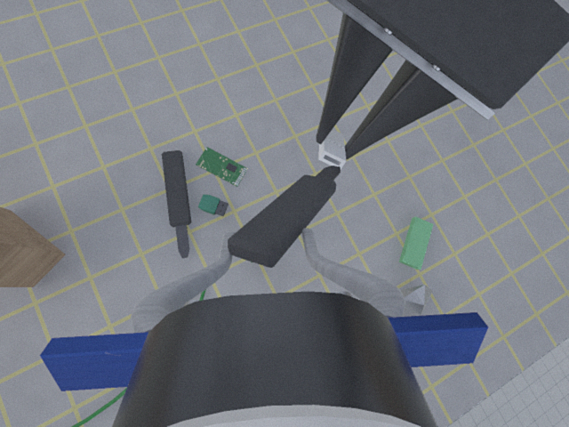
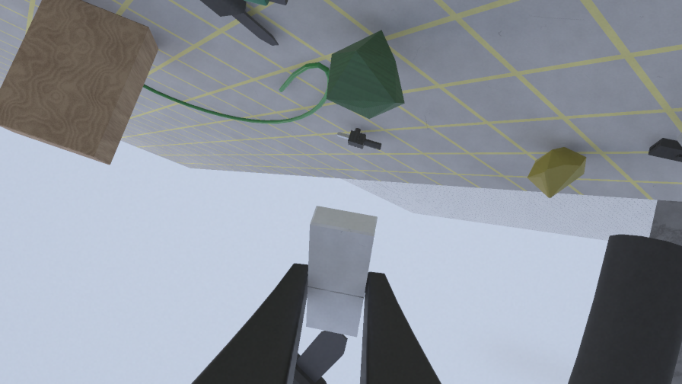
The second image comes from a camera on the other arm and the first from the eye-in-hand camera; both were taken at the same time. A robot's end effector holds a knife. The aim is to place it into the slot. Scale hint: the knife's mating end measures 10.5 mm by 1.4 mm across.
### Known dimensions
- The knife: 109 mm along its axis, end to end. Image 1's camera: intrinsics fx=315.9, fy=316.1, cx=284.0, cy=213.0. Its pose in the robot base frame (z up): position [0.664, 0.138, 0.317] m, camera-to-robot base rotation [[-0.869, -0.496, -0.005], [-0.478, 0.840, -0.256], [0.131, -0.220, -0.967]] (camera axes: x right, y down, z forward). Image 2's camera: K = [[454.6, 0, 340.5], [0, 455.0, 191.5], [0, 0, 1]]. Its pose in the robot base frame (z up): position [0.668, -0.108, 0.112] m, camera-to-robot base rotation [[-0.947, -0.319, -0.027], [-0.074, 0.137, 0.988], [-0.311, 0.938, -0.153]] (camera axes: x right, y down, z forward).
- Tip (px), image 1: [336, 166]
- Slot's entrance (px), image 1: [332, 160]
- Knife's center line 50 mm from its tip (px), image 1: [307, 195]
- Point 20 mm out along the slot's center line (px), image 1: [332, 175]
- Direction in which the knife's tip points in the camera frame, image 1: [0.42, -0.41, 0.81]
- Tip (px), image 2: [341, 333]
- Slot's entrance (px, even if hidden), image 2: [333, 322]
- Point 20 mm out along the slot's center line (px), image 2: [330, 354]
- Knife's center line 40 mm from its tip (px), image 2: [298, 379]
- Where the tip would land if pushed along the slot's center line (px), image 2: [342, 323]
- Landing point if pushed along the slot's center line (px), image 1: [335, 162]
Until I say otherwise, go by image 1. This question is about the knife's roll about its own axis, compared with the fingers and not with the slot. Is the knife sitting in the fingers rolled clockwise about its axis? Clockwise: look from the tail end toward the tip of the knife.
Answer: Yes
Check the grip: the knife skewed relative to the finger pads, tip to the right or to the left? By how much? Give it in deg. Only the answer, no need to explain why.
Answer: Right, 28°
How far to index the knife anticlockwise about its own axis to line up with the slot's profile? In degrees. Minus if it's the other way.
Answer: -25
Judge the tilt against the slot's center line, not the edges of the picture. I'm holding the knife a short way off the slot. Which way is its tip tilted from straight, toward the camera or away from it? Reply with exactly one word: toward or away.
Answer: away
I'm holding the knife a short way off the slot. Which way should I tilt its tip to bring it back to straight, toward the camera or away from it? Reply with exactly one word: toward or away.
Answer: toward
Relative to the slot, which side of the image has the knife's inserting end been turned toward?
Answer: Right
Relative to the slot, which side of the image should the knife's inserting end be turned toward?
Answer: Left
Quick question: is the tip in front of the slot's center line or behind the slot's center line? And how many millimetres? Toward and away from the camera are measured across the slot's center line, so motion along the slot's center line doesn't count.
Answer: Behind, 1.6 mm
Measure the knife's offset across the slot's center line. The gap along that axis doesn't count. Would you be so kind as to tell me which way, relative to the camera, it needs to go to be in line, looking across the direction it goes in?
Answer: Toward the camera
